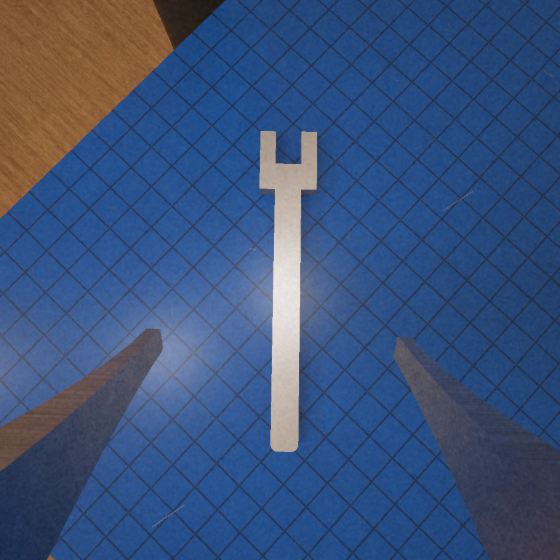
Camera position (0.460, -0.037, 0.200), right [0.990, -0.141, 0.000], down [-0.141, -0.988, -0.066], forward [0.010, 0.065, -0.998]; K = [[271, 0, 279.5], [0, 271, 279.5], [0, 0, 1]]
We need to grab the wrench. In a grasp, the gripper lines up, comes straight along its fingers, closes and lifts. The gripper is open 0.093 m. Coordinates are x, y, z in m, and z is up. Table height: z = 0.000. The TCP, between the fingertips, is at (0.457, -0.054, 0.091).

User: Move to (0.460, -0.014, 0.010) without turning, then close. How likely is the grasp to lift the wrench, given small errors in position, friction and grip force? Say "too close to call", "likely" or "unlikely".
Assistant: too close to call
